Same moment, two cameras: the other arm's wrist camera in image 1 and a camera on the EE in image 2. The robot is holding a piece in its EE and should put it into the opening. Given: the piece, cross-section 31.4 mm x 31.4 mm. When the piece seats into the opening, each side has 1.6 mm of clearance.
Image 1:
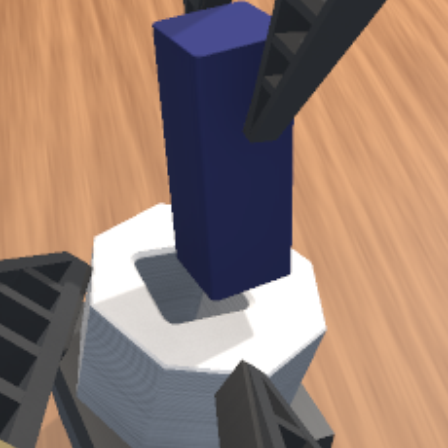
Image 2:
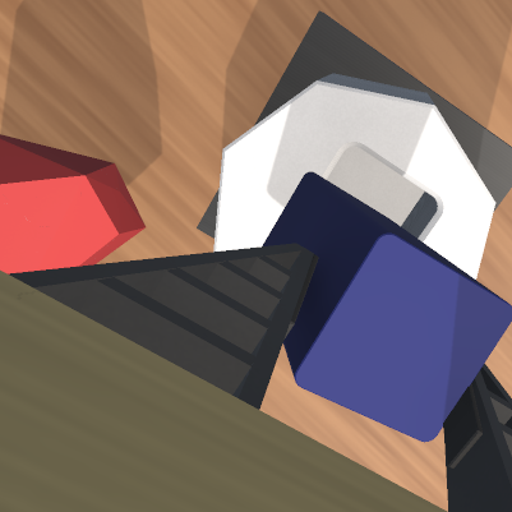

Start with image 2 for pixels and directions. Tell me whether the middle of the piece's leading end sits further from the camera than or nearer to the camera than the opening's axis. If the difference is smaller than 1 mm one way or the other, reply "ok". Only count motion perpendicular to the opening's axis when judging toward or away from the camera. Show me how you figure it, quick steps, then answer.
Image 2: tip at (326, 241), opening at (367, 219)
Image 1: tip at (232, 264), opening at (192, 280)
Let g be the gap along the axis, d the offset away from image 2's camera, and s the offset to the right in image 2
s ≈ -10.5 mm
In image 2 it looks 8.6 mm out along the axis: 0.26 g + 0.96 d + 0.1 s = 8.6
In image 1 it looks 9.2 mm out along the axis: 0.74 g + 0.54 d + 0.4 s = 9.2
Solving: g = 13.4 mm, d = 6.4 mm
Answer: Further
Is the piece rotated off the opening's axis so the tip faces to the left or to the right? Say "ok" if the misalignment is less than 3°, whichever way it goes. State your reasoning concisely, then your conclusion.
Tip at (326, 241)
50 mm back along its center line: (364, 289)
If it were straight, that would be at (303, 304)
The difference has a component of 55.6 px to the right
At about 4.41 px/mm, that's 55.6 / 4.41 = 12.6 mm
Its rear end leans asin(12.6 / 50) = 15° that way, so its tip points to the left
Answer: Left
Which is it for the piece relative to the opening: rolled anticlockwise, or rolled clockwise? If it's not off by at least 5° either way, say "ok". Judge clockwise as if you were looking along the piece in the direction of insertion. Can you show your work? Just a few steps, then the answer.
Across its tip, its midline runs from (299, 285) to (353, 196)
Matched to the opening, that would run from (299, 285) to (353, 196)
So it's rolled about 0°
Answer: ok
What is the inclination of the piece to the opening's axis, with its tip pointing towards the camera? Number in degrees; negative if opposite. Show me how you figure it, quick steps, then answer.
Tip at (326, 241)
50 mm back along its center line: (364, 289)
If it were straight, that would be at (303, 304)
The difference has a component of 26.3 px nearer to the camera
At about 4.05 px/mm, that's 26.3 / 4.05 = 6.5 mm
Its rear end leans asin(6.5 / 50) = 7° that way, so its tip points further from the camera
Answer: -7
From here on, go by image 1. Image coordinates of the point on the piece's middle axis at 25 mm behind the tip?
(229, 204)
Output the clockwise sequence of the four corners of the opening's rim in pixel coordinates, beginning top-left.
(131, 256), (213, 242), (254, 304), (169, 322)
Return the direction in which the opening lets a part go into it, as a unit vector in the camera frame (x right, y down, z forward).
[-0.20, 0.68, 0.71]
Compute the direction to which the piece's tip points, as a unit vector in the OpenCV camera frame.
[0.07, 0.76, 0.65]
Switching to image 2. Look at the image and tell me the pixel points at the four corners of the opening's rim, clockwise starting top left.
(350, 142), (443, 204), (383, 289), (292, 233)
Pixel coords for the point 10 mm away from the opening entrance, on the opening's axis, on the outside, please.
(366, 227)
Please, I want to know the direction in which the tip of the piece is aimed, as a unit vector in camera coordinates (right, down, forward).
[-0.30, -0.31, 0.90]
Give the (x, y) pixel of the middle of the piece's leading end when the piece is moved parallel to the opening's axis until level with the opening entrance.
(330, 229)
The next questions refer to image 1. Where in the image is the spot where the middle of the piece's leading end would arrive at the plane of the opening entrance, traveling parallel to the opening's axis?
(224, 291)
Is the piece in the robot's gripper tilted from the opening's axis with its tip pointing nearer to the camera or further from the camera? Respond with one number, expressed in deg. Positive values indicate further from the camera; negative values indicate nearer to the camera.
-2
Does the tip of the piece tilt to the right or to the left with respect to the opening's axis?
Right
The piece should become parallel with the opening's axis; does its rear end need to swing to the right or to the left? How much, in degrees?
16° right
